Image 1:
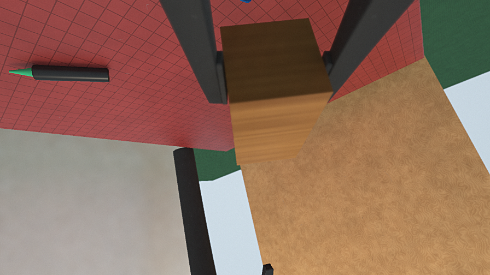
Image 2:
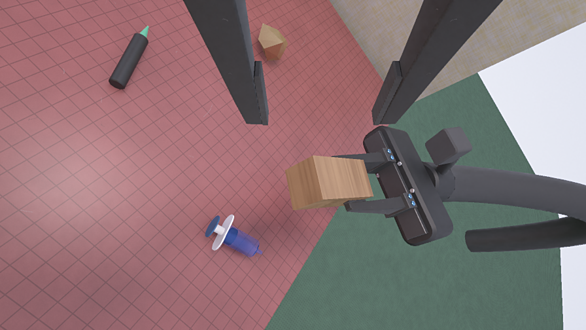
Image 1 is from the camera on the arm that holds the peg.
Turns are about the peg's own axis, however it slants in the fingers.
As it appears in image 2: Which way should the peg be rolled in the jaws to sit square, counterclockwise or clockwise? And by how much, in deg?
counterclockwise, 7.8°
